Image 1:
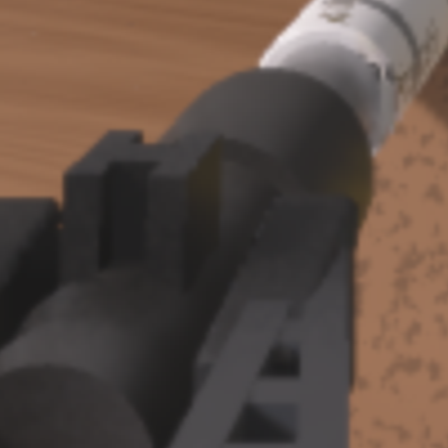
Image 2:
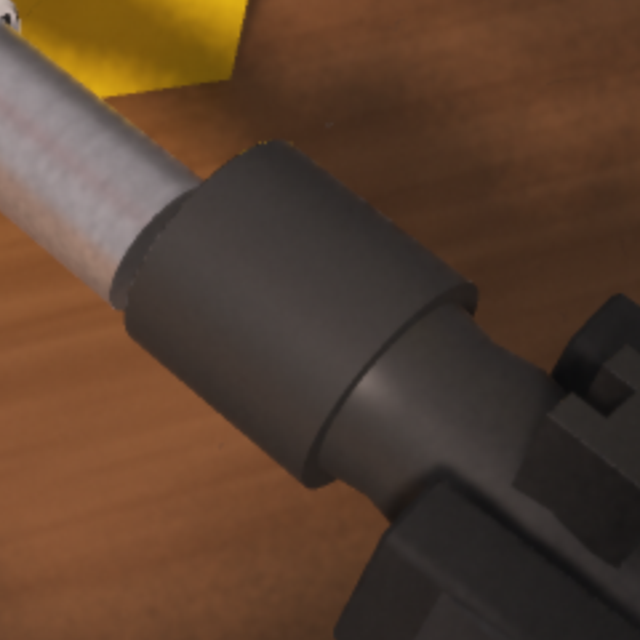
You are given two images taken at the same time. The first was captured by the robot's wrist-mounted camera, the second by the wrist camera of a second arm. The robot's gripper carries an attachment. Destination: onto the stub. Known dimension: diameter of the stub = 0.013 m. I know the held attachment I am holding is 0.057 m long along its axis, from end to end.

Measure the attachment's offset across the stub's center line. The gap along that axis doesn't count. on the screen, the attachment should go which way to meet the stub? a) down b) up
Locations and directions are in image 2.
a

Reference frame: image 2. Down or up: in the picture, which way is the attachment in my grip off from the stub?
up
